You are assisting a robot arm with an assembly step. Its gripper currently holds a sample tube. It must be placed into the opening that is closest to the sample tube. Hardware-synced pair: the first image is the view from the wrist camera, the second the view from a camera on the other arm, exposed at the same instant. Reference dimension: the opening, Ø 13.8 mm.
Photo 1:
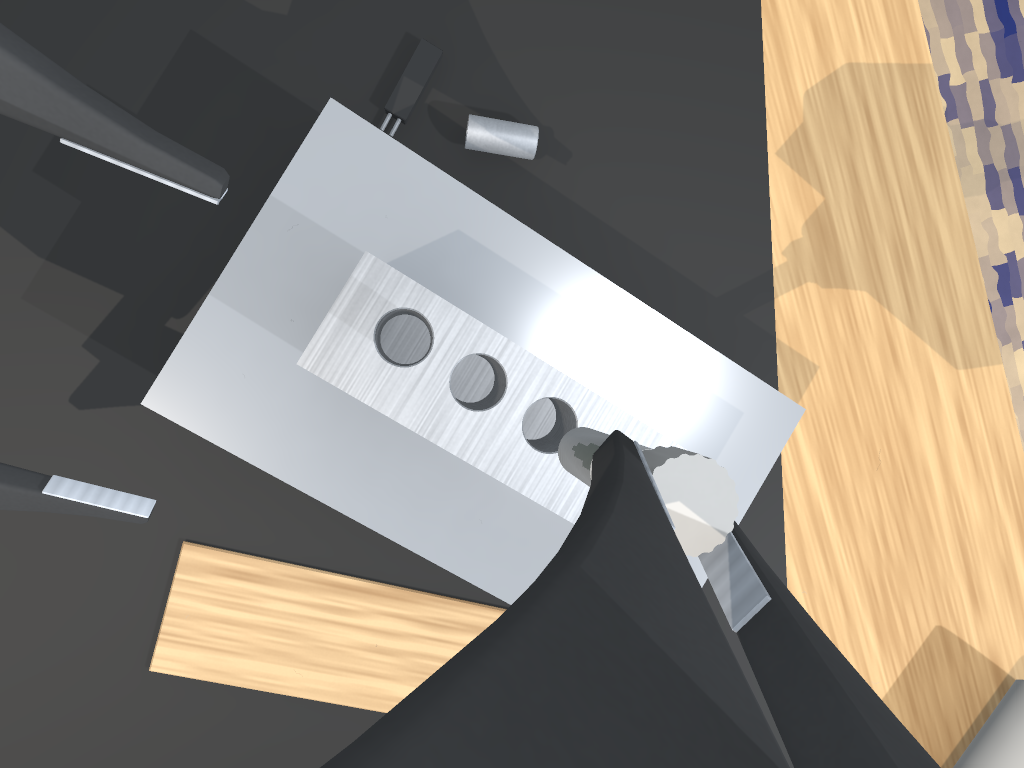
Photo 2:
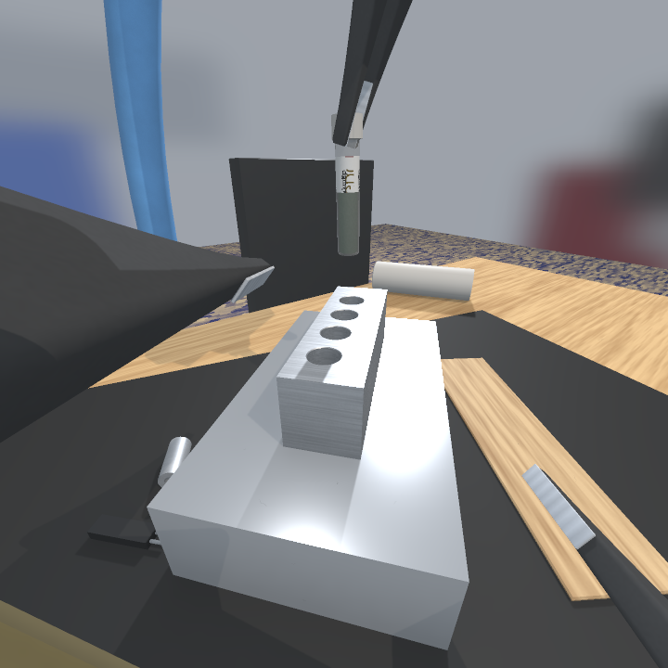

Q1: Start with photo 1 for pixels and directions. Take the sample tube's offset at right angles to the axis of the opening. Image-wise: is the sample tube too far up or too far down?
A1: Too far down
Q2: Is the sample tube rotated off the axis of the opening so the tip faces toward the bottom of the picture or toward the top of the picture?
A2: down
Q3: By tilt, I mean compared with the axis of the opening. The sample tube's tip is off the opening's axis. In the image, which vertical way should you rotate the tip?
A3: Up
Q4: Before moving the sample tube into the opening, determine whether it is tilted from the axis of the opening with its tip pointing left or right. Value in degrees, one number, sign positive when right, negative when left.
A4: 1
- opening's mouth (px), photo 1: (550, 425)
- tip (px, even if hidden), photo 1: (581, 451)
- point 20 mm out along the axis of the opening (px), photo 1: (569, 435)
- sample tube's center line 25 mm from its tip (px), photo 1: (617, 469)
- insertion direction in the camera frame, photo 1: [-0.15, -0.06, 0.99]
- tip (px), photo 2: (348, 253)
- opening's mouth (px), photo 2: (344, 314)
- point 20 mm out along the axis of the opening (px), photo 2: (344, 276)
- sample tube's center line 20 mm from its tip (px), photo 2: (348, 208)
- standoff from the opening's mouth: 31 mm
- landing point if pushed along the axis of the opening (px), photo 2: (347, 314)
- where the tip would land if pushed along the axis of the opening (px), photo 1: (549, 432)
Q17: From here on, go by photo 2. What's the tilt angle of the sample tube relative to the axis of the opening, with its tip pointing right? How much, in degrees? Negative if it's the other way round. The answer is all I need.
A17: 2
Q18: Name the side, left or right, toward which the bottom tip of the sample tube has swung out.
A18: right
